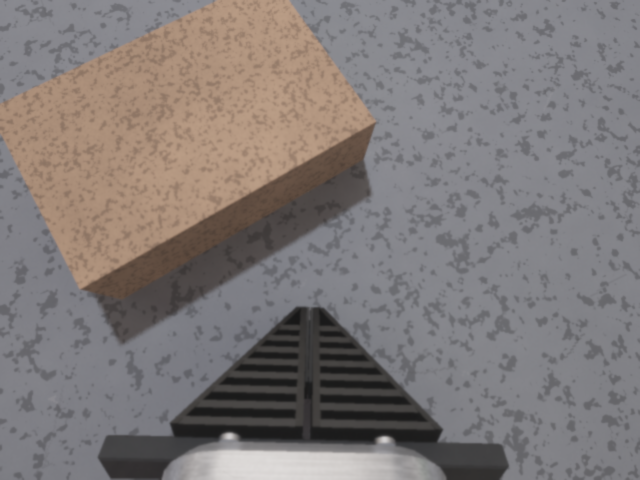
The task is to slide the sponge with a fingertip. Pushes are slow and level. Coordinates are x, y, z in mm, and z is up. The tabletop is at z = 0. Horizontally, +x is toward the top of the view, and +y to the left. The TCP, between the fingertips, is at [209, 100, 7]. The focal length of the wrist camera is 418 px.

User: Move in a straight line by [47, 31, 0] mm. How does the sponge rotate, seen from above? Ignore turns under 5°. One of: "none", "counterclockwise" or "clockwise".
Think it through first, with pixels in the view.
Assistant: The push goes from [309, 316] to [222, 181].
In the view, it goes mostly up.
The center of mass is at [196, 136]. Projected to the push's height, it's at [201, 145].
The push's line passes through the center of mass.
Pushing up, through the center of mass, slides it with almost no turn.
Answer: none

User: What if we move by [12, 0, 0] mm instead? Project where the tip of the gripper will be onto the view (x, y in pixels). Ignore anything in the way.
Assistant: [310, 280]
